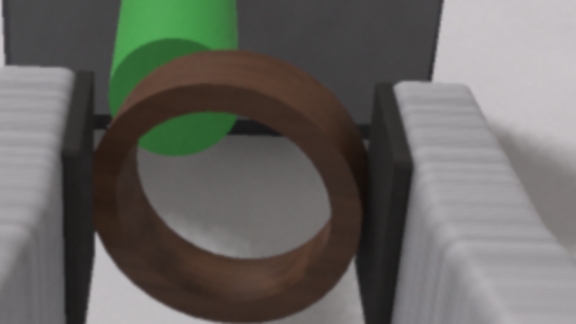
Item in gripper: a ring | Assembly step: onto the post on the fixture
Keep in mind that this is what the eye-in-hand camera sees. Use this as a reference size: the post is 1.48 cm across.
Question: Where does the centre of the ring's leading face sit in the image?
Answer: (238, 170)
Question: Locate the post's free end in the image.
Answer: (174, 98)
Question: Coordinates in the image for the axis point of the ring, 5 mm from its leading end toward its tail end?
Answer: (228, 194)
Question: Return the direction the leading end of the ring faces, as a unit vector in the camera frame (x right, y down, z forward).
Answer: [0.20, -0.52, 0.83]
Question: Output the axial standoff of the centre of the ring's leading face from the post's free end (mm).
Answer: 11.1
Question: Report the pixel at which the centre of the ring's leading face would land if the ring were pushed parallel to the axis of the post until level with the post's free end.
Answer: (236, 122)
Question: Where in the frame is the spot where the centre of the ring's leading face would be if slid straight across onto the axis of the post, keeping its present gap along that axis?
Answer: (172, 146)
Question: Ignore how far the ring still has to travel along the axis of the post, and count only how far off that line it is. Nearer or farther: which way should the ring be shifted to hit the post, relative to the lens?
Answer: Nearer
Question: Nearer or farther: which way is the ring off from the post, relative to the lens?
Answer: Farther
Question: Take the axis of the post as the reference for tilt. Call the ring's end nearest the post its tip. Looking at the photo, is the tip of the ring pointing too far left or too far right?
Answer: It's pointing too far right.
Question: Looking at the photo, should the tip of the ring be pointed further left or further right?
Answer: It should be pointed further left.
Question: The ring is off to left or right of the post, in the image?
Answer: Right
